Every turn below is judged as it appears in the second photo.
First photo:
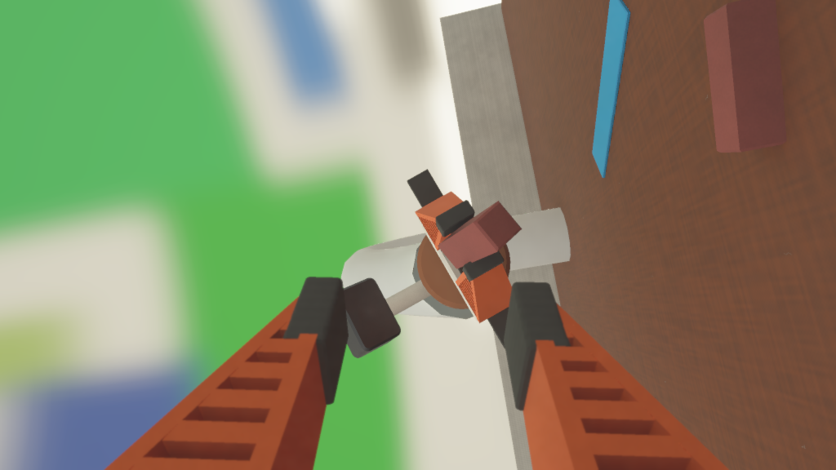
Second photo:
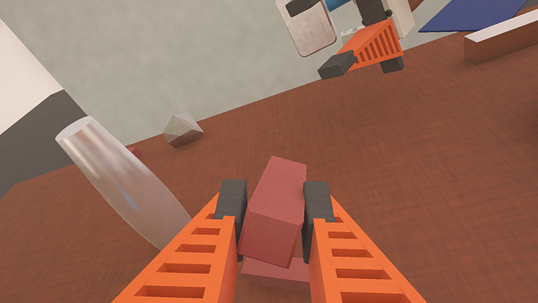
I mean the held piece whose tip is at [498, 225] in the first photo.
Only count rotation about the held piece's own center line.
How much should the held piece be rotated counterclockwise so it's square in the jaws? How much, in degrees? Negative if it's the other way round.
13

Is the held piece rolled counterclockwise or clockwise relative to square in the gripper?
Clockwise
